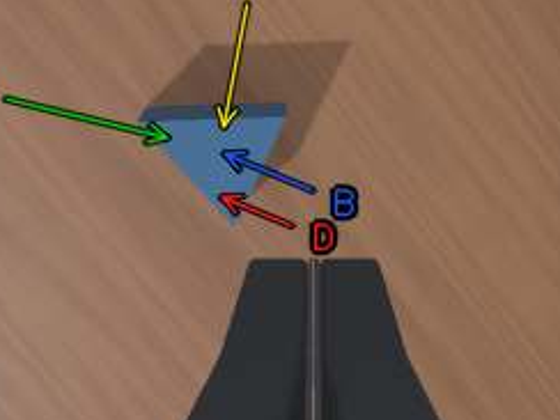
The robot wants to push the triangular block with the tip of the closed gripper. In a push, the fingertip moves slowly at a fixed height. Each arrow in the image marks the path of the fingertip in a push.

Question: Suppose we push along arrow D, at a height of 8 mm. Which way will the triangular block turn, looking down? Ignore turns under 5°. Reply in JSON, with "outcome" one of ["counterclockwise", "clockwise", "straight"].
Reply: {"outcome": "clockwise"}
